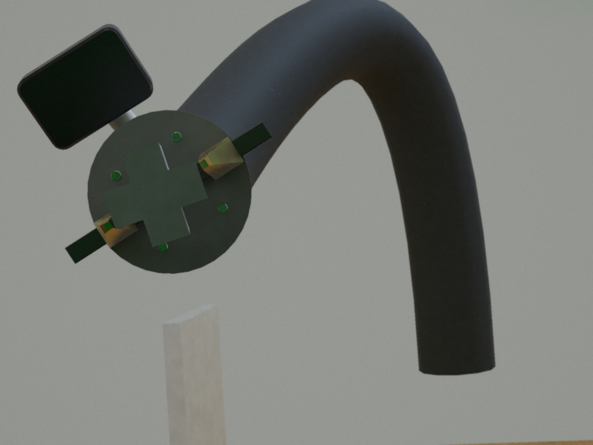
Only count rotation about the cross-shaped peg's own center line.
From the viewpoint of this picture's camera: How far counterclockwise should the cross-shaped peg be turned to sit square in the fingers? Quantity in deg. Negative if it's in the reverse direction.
14
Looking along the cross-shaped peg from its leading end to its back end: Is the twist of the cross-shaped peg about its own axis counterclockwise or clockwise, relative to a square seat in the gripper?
Clockwise
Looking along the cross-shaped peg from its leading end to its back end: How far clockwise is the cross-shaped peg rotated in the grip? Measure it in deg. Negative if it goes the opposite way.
14
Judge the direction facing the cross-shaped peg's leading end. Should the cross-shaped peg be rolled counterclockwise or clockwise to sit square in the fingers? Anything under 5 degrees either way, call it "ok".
Counterclockwise
